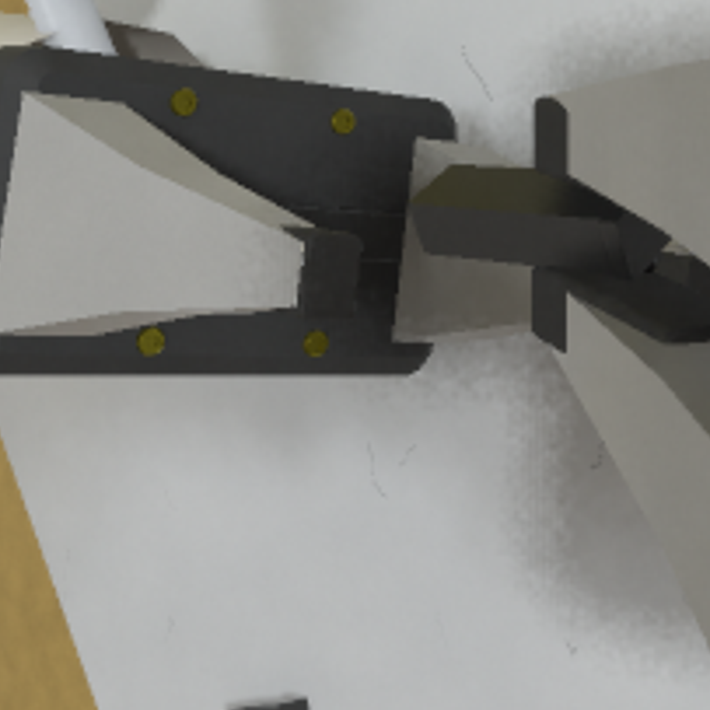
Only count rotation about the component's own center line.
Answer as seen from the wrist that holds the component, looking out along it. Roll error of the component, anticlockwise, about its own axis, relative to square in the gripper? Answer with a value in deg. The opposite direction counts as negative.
25
